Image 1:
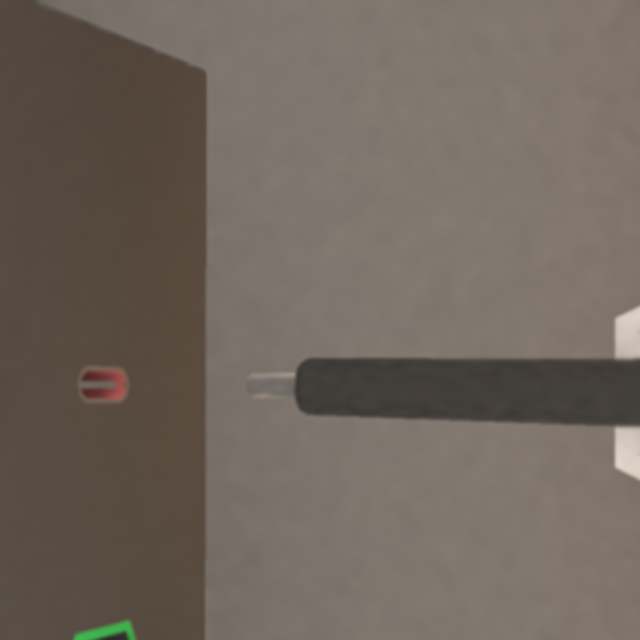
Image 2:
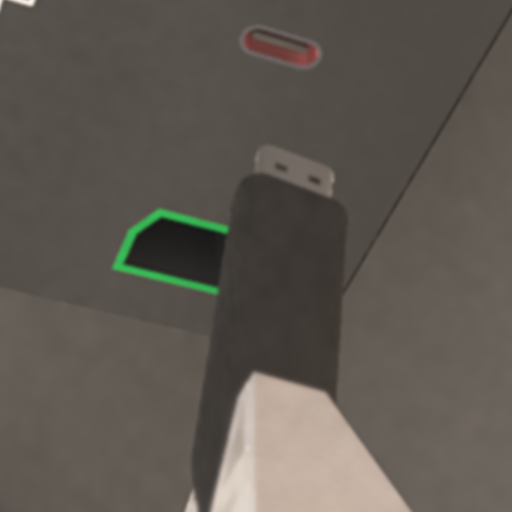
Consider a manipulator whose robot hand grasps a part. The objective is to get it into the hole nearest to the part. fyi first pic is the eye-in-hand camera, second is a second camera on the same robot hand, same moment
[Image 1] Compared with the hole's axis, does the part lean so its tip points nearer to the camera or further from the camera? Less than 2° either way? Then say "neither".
further
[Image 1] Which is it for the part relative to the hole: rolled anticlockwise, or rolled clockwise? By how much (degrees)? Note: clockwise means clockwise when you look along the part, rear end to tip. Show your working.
Across its tip, its midline runs from (269, 397) to (269, 373)
Matched to the hole, that would run from (269, 397) to (269, 373)
So it's rolled about 0°
Answer: 0°
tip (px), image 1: (269, 385)
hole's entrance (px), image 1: (103, 384)
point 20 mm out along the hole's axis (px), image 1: (262, 384)
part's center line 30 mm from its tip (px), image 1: (543, 390)
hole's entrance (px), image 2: (280, 47)
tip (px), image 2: (295, 163)
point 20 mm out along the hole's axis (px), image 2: (295, 157)
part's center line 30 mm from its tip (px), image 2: (272, 367)
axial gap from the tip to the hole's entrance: 20.9 mm
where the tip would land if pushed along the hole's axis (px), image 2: (279, 47)
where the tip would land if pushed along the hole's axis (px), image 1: (103, 385)
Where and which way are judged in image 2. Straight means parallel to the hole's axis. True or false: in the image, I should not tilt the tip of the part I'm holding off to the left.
False
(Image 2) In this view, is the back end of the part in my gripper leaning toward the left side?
Yes
